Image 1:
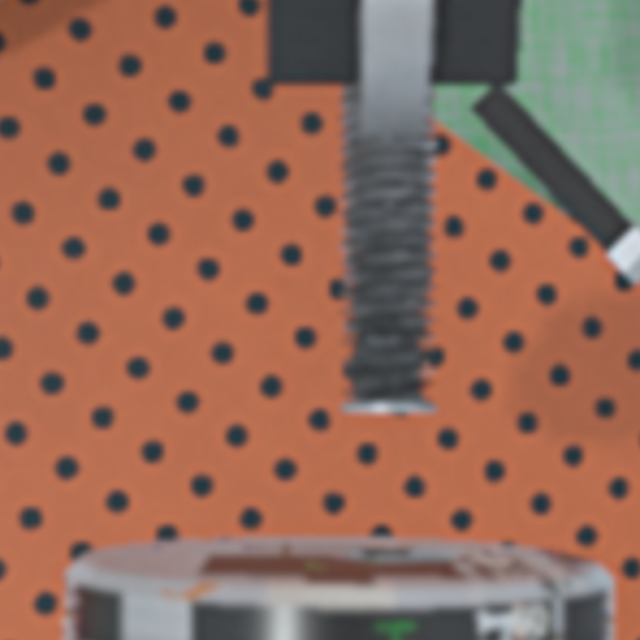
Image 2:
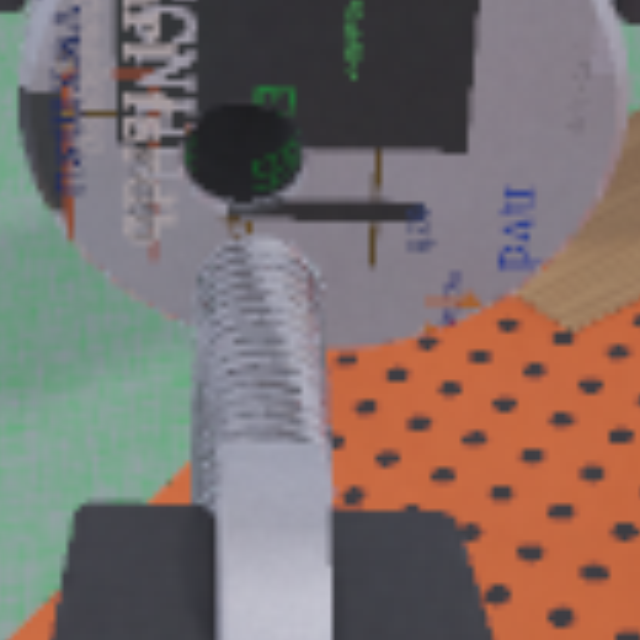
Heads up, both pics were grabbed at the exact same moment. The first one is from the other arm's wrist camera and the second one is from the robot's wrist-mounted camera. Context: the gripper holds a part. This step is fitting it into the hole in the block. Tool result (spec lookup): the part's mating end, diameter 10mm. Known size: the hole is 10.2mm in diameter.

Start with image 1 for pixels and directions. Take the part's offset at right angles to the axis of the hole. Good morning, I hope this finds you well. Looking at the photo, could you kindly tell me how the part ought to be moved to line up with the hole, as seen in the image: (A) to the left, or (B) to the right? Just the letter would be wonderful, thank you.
B
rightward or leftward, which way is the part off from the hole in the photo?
leftward
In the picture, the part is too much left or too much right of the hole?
Too much left
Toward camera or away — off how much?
2 mm away from the camera.
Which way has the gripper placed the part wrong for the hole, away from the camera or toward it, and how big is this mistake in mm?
Away from the camera, 2 mm.
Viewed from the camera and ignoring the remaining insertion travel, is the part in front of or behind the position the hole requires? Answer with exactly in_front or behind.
behind
